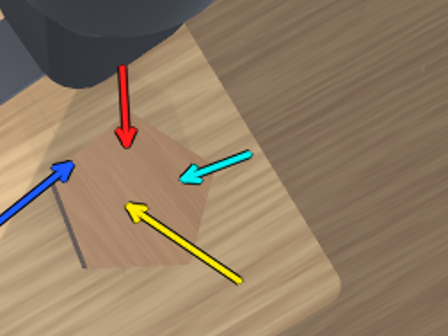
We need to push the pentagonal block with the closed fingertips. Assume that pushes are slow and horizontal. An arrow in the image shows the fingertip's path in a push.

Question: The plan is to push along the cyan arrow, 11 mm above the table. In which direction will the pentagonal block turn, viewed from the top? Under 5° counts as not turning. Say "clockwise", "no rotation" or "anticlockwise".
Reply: no rotation
